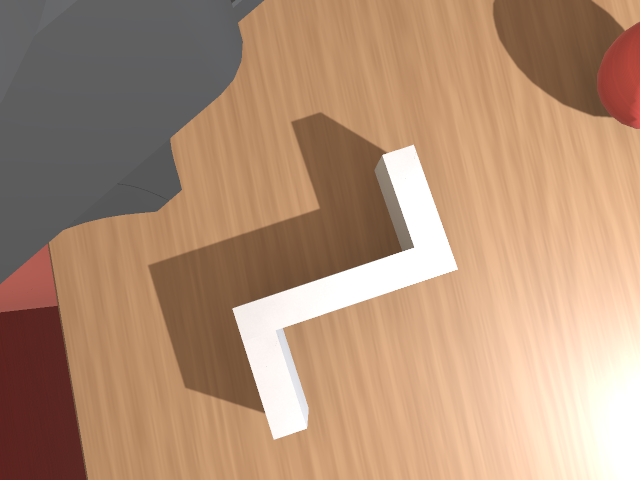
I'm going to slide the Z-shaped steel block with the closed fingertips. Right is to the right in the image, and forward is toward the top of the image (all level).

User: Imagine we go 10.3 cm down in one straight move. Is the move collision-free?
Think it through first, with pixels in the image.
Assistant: Path of the gripper's tip: (159, 188) to (223, 223)
Height above the table: 11.8 cm to 1.5 cm
Nothing is in the way.
Answer: Yes.
